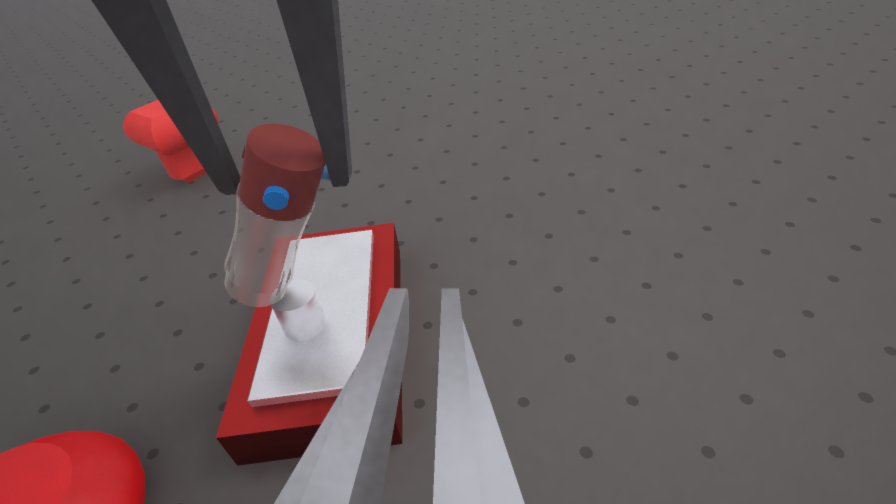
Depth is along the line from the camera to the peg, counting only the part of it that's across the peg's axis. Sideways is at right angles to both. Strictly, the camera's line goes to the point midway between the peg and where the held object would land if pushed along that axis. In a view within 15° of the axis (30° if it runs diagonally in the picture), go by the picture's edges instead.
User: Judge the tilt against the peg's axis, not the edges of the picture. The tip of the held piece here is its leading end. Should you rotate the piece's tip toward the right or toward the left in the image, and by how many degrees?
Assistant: Toward the right, 24°
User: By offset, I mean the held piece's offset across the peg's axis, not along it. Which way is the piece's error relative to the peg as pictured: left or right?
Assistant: Left
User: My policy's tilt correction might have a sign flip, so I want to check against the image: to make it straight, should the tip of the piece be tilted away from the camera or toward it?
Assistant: The tip should be tilted toward the camera.
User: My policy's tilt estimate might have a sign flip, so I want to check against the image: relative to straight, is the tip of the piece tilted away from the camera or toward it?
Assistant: The tip is tilted away from the camera.
